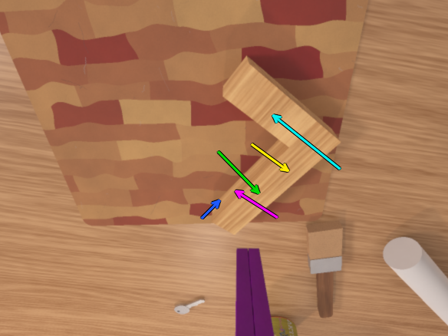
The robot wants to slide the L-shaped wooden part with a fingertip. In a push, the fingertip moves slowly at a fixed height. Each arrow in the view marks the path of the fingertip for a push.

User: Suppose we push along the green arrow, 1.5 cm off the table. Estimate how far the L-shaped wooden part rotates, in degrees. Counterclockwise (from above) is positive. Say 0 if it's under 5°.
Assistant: 18
